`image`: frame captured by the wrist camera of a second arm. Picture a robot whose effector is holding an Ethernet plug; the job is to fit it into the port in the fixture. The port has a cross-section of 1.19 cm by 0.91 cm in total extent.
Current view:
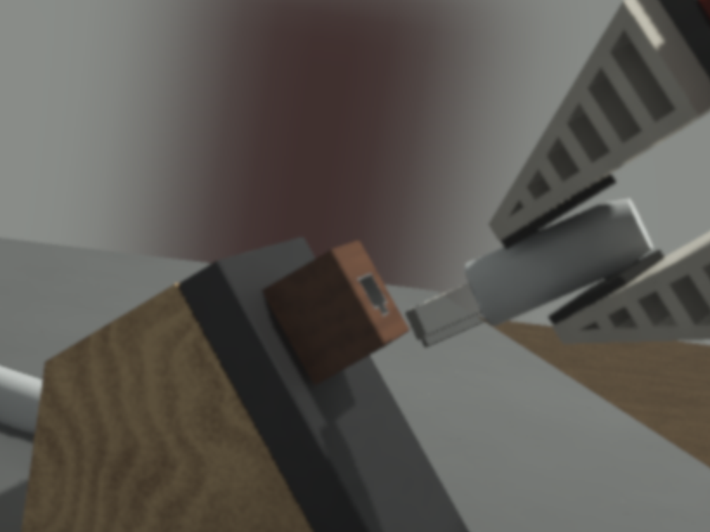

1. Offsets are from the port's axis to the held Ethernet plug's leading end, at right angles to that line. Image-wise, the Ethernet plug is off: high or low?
Low
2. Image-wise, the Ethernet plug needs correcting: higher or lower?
Higher
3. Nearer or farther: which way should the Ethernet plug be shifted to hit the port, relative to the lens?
Farther
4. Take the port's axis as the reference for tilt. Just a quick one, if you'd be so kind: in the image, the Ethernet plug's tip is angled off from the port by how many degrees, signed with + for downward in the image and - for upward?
-5°
